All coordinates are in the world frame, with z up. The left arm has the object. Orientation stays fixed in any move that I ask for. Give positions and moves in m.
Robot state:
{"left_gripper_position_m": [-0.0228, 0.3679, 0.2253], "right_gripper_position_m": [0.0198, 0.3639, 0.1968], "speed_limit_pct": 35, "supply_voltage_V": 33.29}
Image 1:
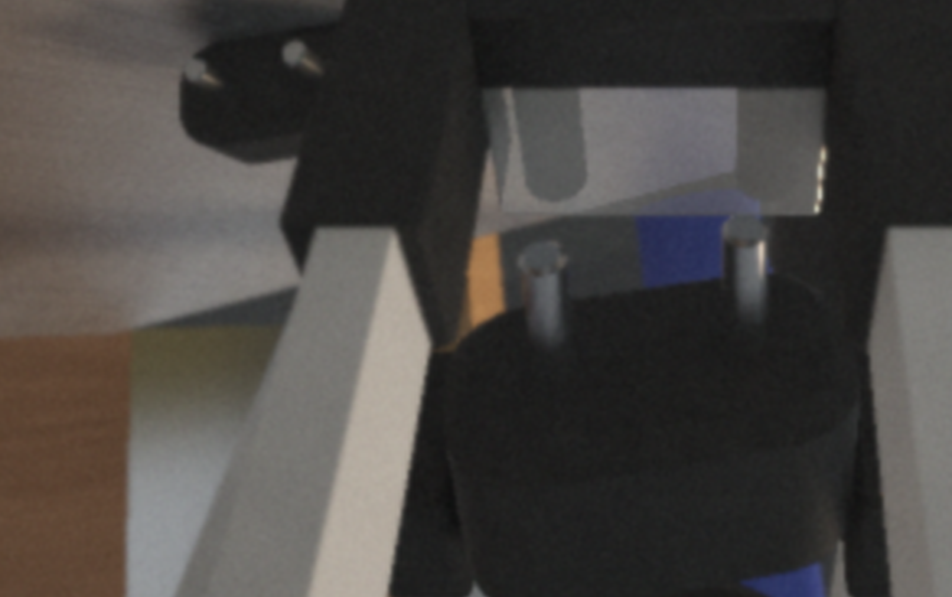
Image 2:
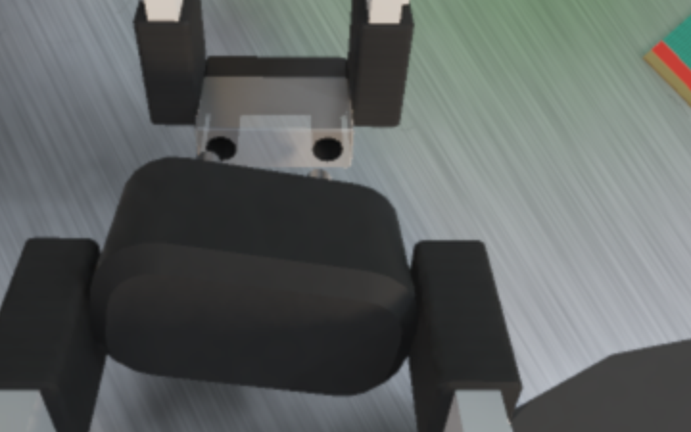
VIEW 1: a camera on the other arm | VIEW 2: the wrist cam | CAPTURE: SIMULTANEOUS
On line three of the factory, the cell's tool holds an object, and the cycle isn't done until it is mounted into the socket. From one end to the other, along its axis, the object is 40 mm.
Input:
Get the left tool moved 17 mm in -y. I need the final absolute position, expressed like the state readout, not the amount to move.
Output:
[-0.0228, 0.3509, 0.2253]
